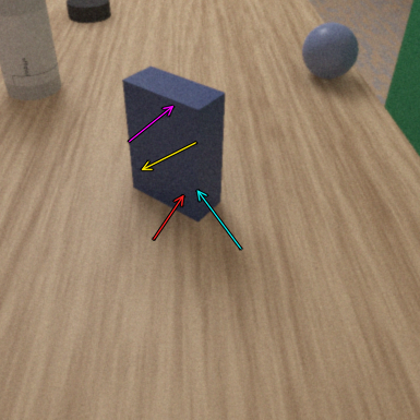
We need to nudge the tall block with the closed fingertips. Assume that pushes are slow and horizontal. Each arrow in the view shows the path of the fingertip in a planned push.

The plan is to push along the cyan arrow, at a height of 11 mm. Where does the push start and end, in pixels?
From (240, 248) to (197, 191)

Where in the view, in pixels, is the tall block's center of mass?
(174, 144)

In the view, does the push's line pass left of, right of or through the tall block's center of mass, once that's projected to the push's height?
Right of it

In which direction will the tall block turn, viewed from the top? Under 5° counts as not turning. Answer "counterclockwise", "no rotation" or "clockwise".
counterclockwise
